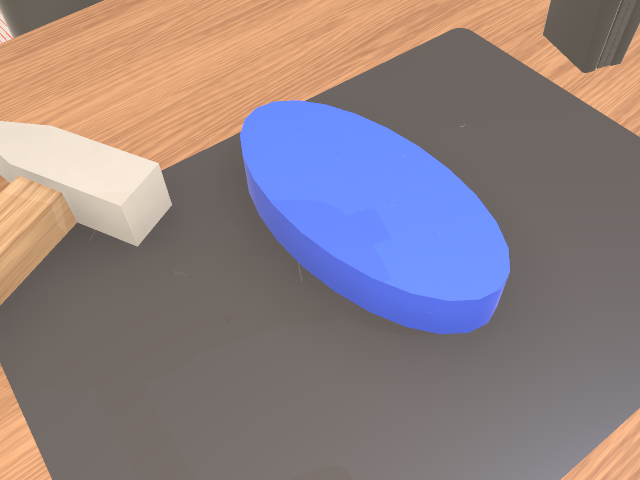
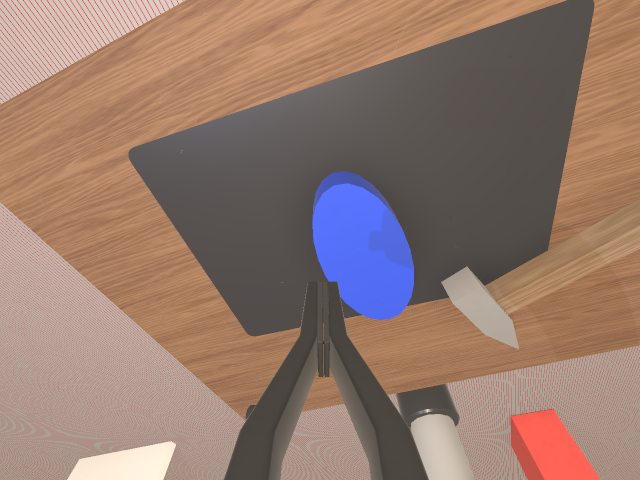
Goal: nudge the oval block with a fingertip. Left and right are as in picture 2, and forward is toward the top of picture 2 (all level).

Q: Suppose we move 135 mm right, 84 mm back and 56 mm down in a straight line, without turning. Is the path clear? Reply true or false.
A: true
